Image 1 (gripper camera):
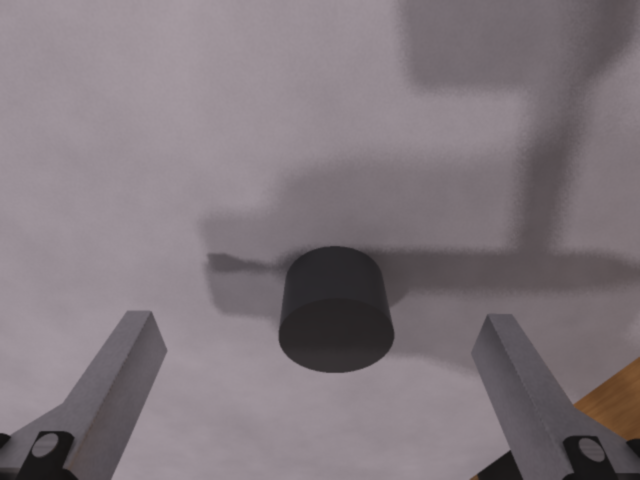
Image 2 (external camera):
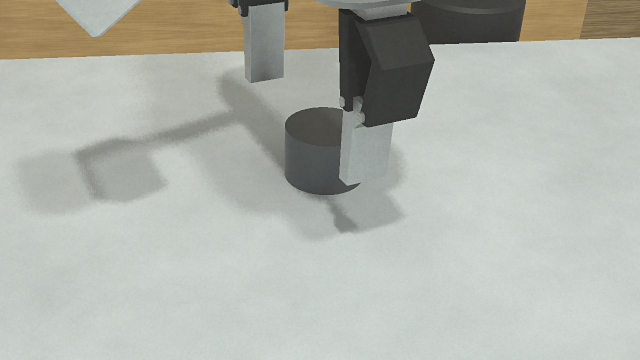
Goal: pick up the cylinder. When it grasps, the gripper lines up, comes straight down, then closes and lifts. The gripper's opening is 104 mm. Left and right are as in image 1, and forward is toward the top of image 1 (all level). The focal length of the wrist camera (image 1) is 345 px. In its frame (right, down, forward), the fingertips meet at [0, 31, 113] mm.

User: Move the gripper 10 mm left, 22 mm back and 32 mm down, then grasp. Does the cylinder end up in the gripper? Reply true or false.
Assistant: true

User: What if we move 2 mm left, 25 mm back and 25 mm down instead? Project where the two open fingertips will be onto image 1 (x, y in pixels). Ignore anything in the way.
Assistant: [193, 323] and [435, 325]

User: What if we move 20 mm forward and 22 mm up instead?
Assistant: [101, 352] and [535, 355]

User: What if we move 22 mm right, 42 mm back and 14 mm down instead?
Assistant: [251, 369] and [491, 372]

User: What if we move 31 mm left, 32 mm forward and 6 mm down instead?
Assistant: [28, 242] and [390, 245]
